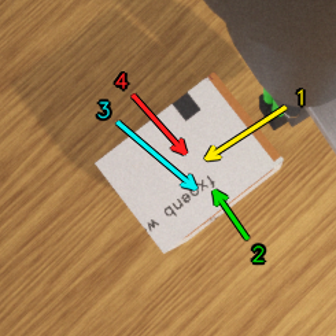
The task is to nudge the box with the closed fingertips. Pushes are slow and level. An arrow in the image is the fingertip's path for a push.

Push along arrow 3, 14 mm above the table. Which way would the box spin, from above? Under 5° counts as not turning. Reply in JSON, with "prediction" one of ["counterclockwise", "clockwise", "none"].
{"prediction": "counterclockwise"}
